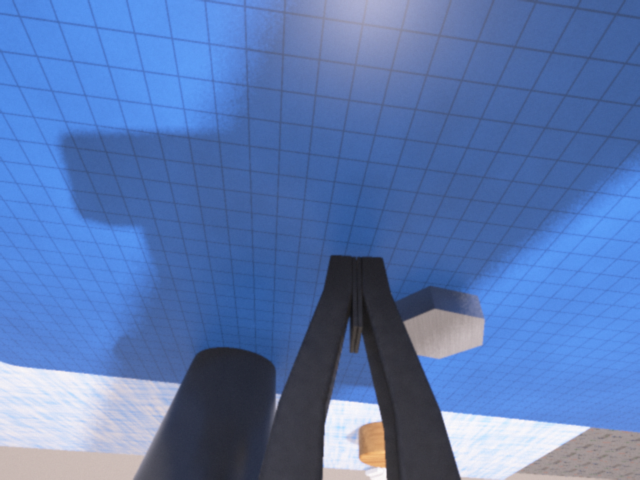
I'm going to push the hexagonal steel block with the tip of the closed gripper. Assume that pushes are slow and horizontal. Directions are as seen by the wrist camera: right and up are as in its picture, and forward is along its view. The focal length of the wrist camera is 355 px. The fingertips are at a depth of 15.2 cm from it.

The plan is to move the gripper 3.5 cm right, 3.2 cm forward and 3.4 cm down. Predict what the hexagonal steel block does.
It slides, and turns counterclockwise by about 30° (seen from above).

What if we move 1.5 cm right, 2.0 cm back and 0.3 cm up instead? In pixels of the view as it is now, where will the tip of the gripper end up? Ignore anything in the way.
(401, 267)
